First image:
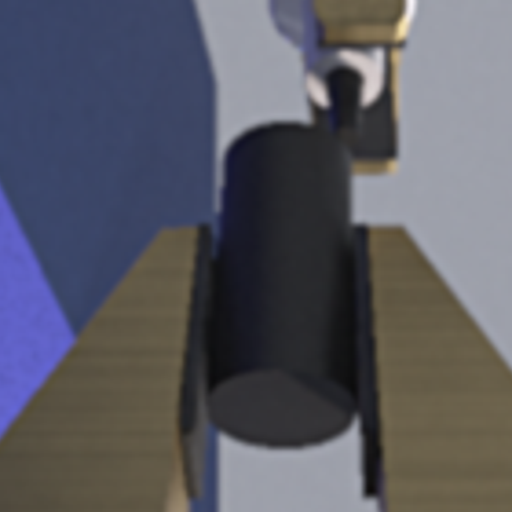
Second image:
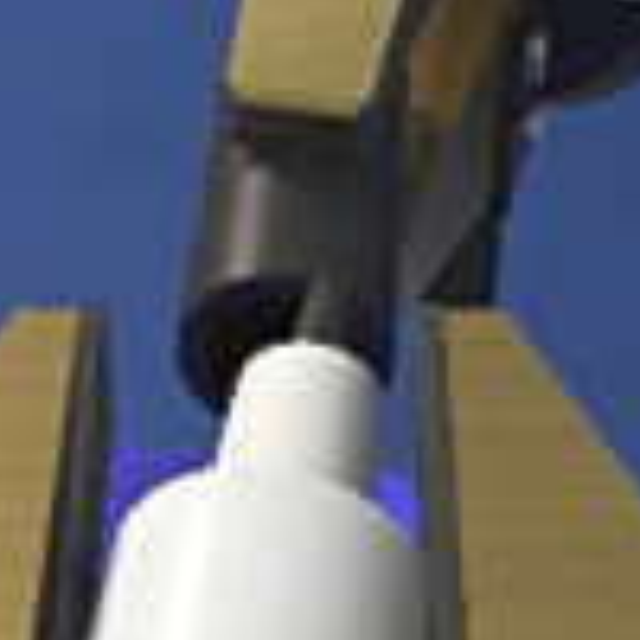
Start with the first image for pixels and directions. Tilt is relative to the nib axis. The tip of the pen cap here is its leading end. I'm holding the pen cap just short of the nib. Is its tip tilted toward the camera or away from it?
Toward the camera.

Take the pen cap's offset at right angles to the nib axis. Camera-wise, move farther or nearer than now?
Nearer

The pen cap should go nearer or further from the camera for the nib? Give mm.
Nearer, 3 mm.

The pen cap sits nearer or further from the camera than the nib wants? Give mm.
Further, 3 mm.

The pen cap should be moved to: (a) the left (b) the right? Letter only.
b
